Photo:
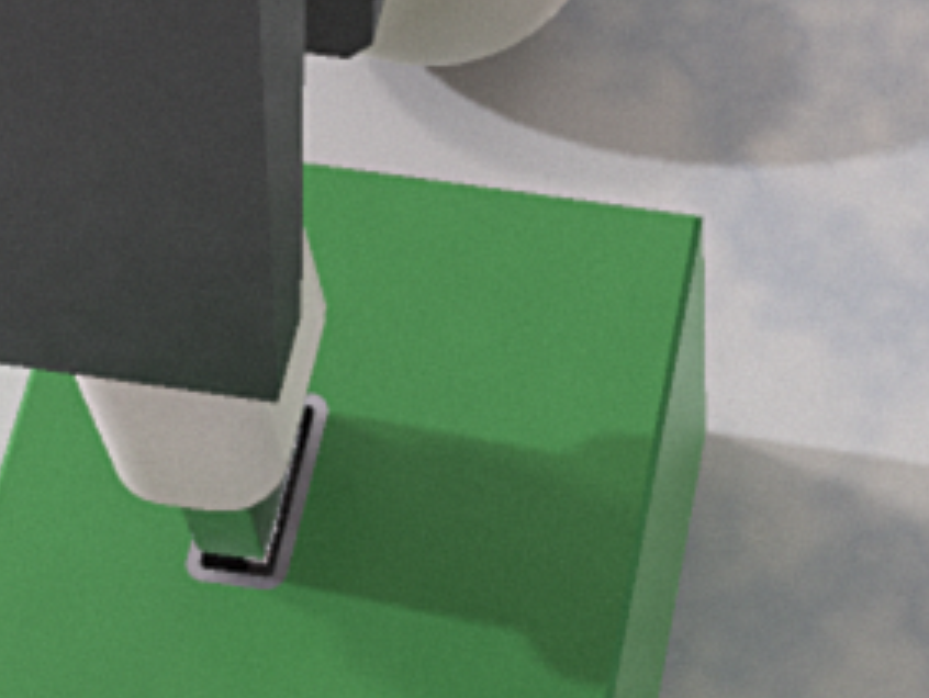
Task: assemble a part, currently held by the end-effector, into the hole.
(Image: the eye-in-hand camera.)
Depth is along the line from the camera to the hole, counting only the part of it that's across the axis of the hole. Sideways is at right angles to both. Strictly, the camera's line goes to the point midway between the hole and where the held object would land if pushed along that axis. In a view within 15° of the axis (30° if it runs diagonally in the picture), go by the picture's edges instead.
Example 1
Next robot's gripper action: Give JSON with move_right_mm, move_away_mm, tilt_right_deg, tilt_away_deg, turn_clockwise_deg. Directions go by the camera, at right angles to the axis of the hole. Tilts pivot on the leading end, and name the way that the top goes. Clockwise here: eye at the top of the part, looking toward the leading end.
{"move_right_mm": 0.0, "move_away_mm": 0.0, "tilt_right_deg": 1, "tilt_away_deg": 0, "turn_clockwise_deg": 0}
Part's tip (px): [253, 471]
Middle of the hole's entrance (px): [258, 485]
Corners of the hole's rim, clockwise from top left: [244, 396], [316, 406], [272, 578], [198, 568]
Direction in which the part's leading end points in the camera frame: [0.00, 0.54, 0.84]
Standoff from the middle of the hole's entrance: 2 mm
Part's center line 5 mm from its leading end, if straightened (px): [243, 436]
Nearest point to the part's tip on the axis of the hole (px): [253, 470]
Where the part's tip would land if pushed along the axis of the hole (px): [258, 486]
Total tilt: 1°
